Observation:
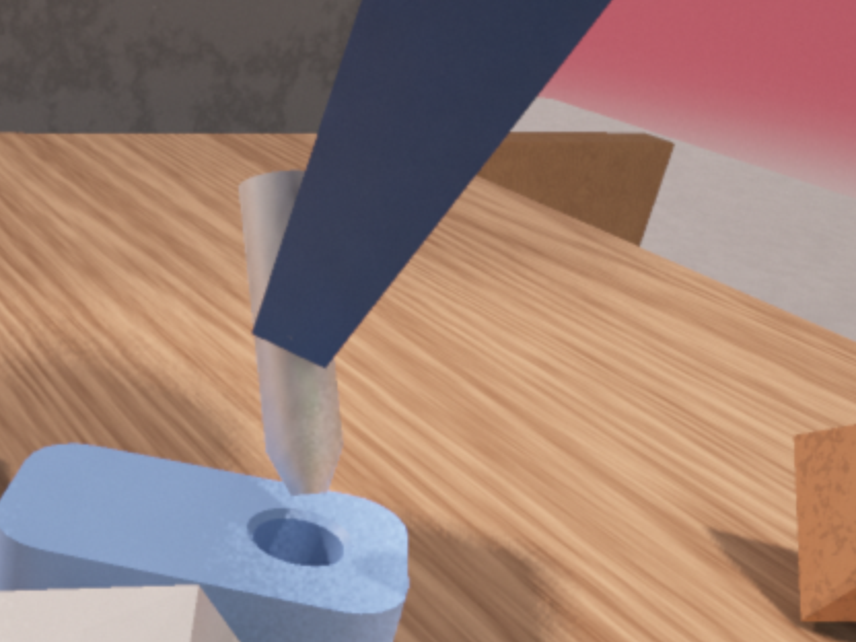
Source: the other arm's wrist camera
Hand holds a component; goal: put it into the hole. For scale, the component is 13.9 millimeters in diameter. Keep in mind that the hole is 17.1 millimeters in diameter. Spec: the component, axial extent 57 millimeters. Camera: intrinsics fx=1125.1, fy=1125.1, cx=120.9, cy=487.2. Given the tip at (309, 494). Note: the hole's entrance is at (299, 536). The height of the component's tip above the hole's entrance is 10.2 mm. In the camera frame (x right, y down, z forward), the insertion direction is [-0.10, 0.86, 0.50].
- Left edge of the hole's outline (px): (254, 526)
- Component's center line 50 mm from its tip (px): (280, 218)
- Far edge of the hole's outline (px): (304, 513)
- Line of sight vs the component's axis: 89.2°
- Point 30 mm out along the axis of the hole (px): (331, 390)
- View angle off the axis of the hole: 59.1°
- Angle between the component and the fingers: 43.2°
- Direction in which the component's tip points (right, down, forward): [0.10, 0.99, -0.01]
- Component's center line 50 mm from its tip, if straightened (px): (367, 222)
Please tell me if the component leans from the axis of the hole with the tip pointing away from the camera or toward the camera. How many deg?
Toward, 27.9°
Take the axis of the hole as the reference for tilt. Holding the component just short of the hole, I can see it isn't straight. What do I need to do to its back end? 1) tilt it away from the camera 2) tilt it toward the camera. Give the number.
2
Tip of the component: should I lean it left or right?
Left.
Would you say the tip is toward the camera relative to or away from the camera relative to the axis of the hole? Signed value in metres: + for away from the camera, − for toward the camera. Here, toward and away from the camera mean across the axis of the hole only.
-0.0020
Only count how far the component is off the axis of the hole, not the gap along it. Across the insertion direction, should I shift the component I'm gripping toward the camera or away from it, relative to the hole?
I should shift it away from the camera.
